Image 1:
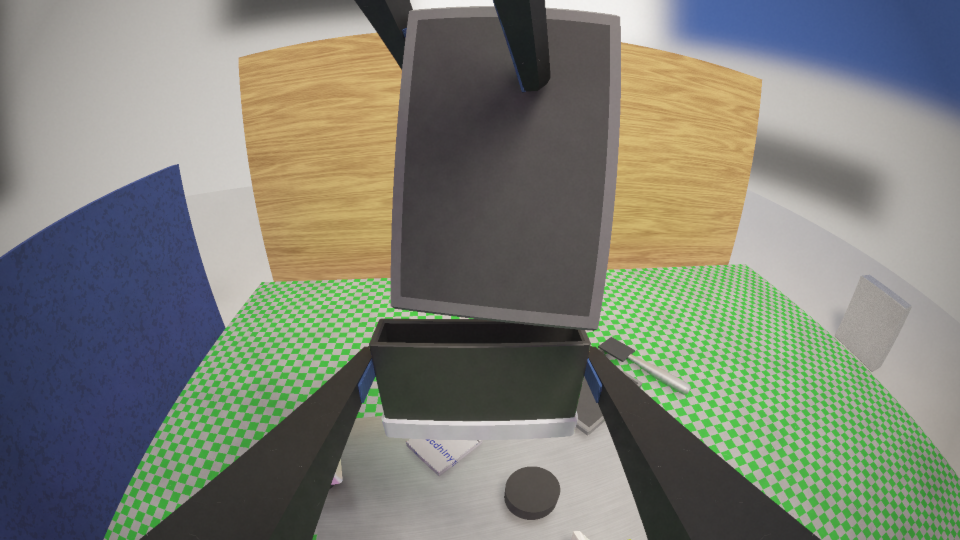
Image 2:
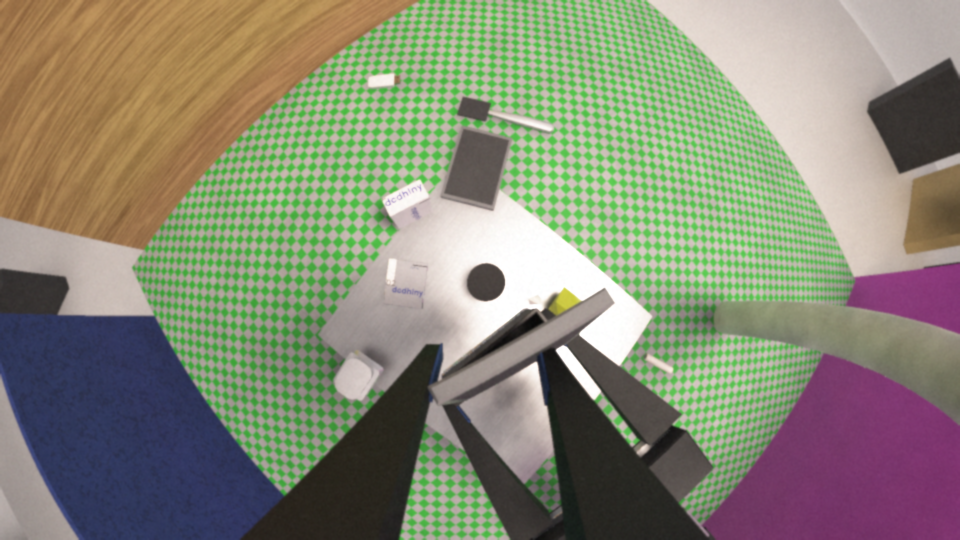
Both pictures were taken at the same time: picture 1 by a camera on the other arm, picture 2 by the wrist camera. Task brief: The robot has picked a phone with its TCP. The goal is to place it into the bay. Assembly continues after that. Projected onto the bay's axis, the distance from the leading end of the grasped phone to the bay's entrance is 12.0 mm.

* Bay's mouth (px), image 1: (480, 331)
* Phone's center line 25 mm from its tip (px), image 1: (498, 243)

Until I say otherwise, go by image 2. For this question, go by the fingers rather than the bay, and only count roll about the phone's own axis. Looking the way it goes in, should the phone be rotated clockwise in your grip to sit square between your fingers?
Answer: Yes

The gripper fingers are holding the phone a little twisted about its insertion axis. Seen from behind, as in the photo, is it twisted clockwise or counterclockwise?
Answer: Counterclockwise

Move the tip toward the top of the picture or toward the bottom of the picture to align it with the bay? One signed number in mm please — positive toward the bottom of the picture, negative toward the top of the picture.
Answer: -5.1

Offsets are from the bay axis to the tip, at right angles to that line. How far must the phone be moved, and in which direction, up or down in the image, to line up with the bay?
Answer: 5.1 mm up

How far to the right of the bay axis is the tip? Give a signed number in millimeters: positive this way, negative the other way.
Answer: 9.2
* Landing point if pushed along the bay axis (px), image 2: (511, 365)
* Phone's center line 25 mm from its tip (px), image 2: (515, 364)
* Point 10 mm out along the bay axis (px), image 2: (498, 359)
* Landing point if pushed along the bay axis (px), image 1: (491, 347)
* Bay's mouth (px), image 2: (496, 357)
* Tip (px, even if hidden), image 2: (513, 368)
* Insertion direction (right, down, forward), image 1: [0.00, 0.91, 0.42]
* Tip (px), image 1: (492, 318)
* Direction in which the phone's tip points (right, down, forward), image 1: [-0.07, 0.97, 0.21]

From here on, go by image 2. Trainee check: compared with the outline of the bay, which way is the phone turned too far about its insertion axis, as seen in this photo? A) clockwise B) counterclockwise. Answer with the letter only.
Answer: A

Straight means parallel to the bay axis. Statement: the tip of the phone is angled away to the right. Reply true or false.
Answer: true

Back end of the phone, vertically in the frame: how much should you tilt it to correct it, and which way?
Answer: 12°, down

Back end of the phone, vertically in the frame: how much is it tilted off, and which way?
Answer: 12°, up
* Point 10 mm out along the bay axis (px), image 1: (480, 308)
